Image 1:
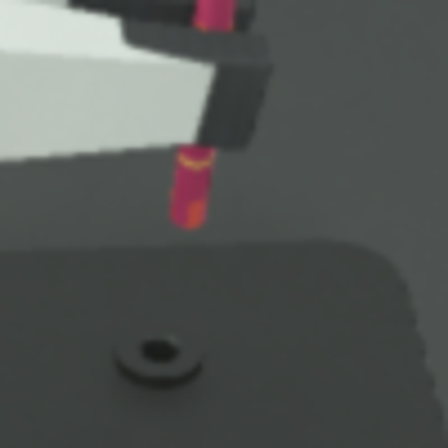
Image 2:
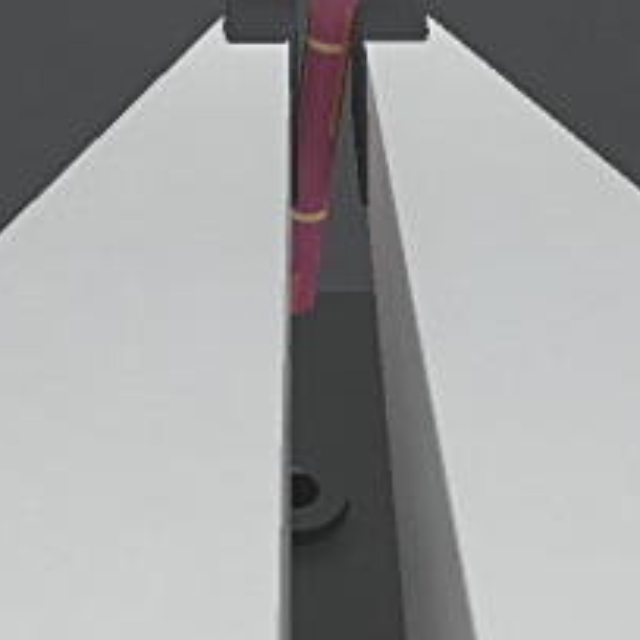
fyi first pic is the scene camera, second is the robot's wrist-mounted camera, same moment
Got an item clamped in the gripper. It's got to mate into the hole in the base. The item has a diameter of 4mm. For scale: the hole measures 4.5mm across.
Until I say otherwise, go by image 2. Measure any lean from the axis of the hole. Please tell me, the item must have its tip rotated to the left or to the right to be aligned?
To the right.

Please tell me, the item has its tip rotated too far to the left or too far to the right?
Too far to the left.

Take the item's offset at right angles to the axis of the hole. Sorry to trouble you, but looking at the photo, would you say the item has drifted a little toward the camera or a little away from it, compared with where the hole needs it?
away

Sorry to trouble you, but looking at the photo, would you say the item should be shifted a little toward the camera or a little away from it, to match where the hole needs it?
toward

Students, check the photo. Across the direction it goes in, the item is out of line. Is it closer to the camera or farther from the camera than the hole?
Farther
